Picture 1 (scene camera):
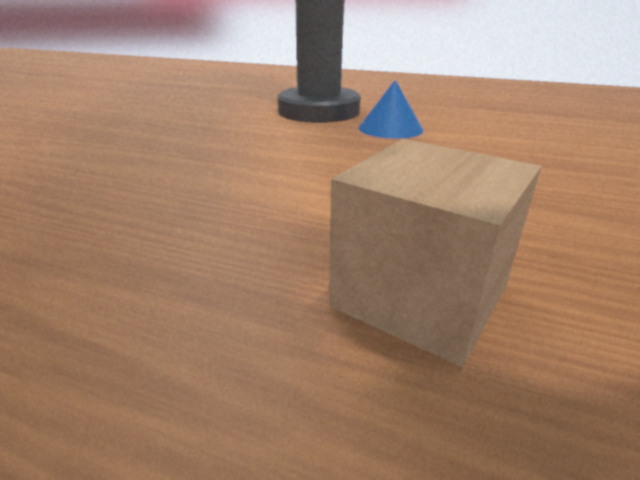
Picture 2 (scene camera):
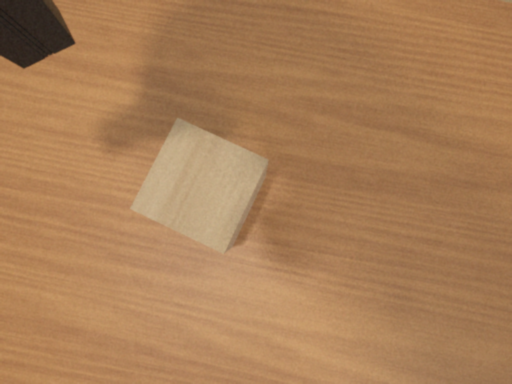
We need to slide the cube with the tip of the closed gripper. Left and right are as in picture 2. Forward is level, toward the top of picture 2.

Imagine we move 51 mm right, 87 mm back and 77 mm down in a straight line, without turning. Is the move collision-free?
Yes.
